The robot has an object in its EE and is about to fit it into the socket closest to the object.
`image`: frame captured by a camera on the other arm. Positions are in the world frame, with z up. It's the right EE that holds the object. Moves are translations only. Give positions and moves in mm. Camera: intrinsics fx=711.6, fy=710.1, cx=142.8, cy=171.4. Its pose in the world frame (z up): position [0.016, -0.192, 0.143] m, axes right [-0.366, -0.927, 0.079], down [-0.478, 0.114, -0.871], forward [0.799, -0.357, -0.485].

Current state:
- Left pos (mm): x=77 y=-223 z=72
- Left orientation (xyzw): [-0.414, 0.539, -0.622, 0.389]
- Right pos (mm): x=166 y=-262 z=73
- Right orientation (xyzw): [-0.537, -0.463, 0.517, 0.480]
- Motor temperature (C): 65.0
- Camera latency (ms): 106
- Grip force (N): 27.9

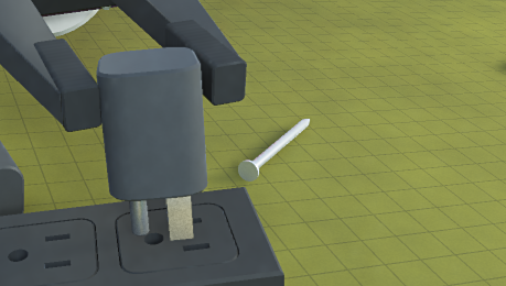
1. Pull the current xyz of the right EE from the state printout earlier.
x=166 y=-262 z=73

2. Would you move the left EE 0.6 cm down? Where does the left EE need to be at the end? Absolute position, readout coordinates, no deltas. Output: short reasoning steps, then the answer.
Now at x=77 y=-223 z=72
Move by x=0 y=0 z=-6
x: 77 + 0 = 77
y: -223 + 0 = -223
z: 72 - 6 = 66
Answer: x=77 y=-223 z=66

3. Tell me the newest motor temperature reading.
65.0 C
